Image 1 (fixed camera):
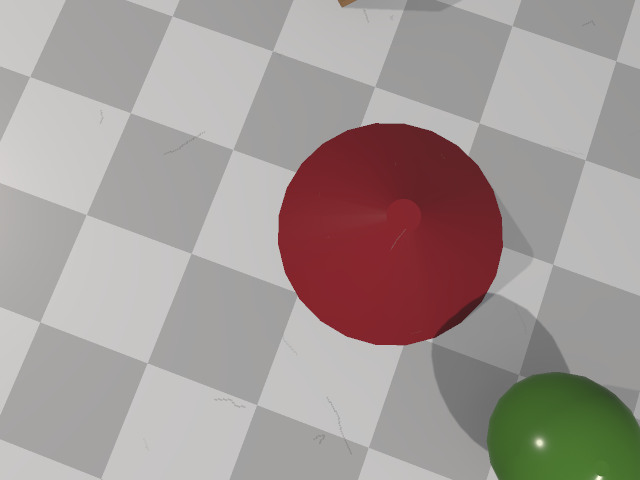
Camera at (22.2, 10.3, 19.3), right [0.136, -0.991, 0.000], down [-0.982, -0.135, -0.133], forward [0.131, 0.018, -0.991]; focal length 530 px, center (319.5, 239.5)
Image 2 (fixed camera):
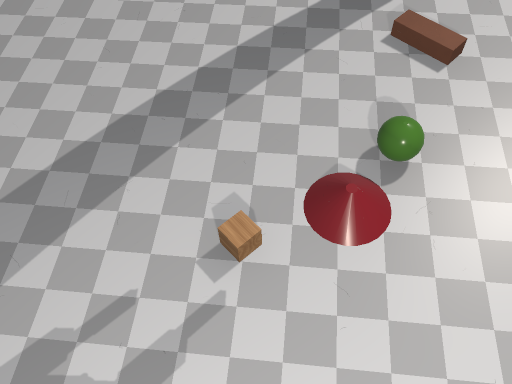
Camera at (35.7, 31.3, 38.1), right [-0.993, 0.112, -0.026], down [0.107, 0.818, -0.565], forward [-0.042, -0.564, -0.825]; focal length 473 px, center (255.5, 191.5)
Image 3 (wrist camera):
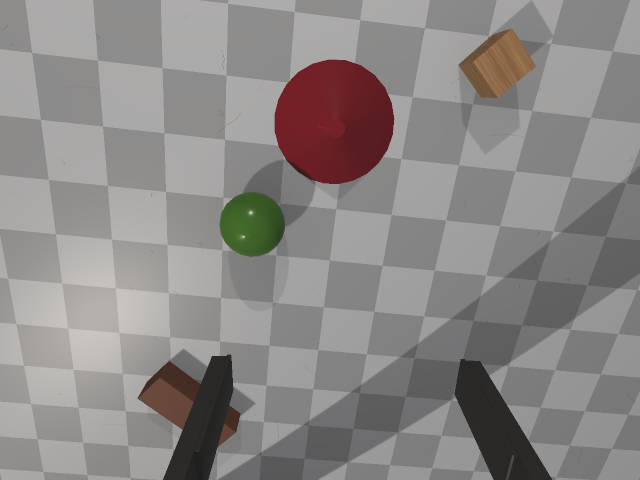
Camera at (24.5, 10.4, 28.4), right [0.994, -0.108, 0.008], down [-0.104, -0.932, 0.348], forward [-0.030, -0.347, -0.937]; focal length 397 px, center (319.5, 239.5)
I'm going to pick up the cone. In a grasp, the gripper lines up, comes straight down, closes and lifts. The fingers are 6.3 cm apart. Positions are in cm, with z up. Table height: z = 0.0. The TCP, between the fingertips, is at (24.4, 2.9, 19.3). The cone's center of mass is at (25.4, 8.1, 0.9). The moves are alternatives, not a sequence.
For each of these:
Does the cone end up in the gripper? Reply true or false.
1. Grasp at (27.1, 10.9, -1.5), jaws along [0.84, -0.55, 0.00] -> false
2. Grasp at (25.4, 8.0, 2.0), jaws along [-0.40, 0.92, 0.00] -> false
